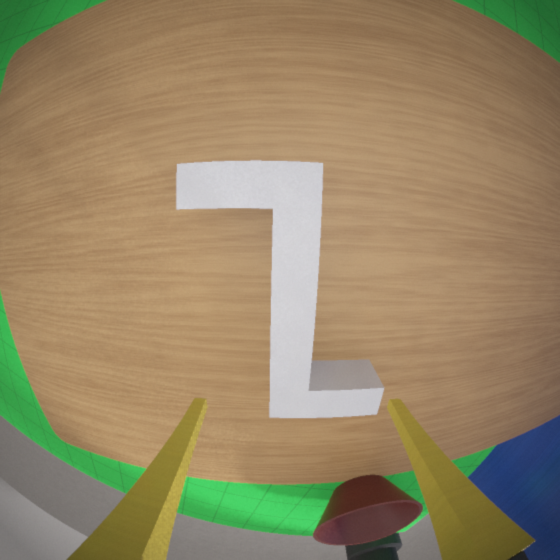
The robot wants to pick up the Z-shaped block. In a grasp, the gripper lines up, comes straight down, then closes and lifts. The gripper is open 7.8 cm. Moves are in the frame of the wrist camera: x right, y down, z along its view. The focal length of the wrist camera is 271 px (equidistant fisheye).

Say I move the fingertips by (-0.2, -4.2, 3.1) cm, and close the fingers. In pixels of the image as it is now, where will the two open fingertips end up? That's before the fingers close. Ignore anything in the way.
(215, 299) and (367, 303)

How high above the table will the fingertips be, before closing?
2.1 cm

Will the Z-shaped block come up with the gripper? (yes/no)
yes
